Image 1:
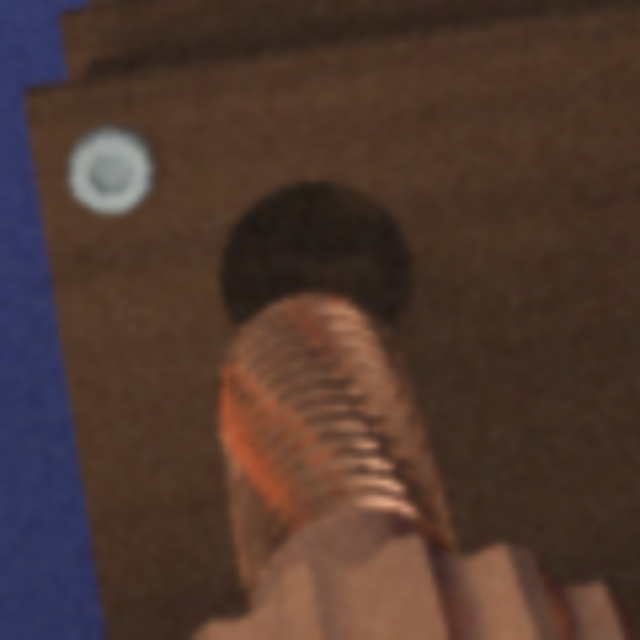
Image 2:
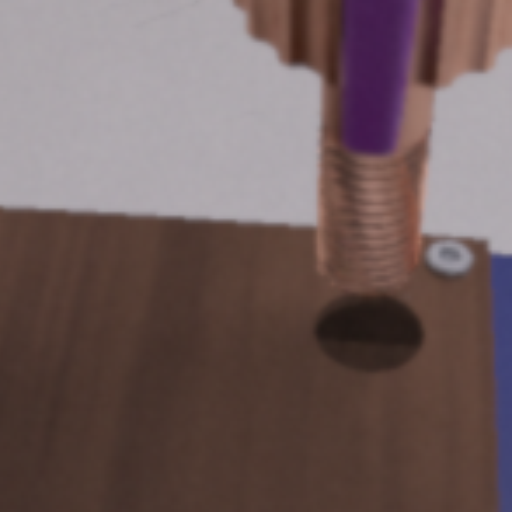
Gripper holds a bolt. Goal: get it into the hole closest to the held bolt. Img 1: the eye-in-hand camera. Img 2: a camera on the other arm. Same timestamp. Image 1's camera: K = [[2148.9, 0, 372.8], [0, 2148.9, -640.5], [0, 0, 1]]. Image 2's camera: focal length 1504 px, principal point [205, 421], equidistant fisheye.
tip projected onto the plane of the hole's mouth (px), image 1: [316, 293]
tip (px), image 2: [367, 258]
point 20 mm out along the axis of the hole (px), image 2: [382, 207]
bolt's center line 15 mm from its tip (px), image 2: [372, 171]
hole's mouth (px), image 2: [369, 330]

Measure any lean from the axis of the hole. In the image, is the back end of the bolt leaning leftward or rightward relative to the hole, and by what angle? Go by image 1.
Rightward, 8.2°

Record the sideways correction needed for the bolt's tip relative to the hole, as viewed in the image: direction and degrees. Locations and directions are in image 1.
Right, 8.2°
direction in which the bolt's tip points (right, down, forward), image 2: [0.04, 0.53, 0.84]
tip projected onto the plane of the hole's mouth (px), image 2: [359, 329]
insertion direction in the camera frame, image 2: [0.00, 0.65, 0.76]
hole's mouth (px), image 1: [316, 276]

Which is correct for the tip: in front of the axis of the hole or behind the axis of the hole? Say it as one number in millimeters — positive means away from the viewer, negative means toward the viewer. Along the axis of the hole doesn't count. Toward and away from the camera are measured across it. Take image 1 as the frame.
1.1

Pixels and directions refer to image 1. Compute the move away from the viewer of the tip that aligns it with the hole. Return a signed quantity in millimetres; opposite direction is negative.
-1.1
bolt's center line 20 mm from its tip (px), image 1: [350, 568]
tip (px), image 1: [310, 380]
